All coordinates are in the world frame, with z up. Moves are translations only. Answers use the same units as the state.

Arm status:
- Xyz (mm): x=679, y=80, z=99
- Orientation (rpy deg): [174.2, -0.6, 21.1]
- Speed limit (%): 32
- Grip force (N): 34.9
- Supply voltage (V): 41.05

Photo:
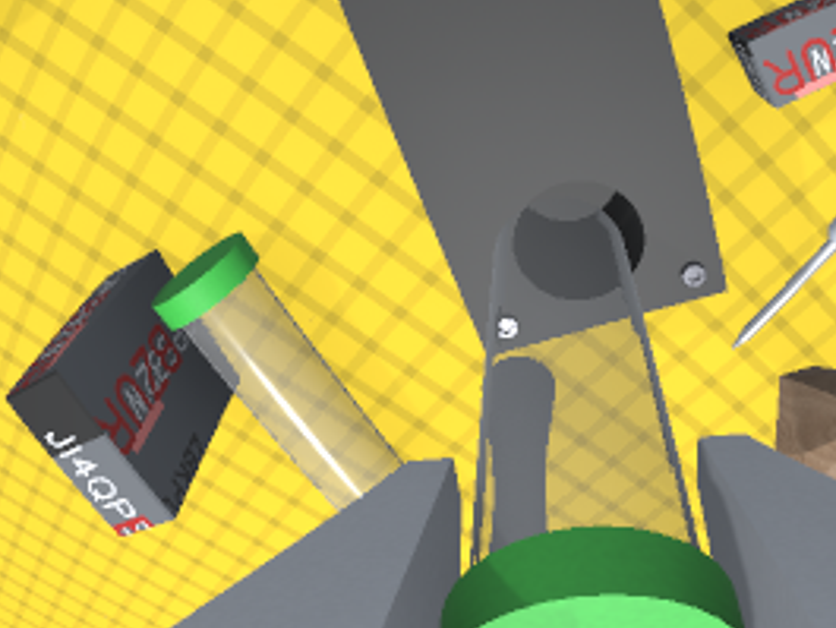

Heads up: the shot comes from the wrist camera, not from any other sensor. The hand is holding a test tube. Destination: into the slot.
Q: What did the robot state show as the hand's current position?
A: x=679, y=80, z=99
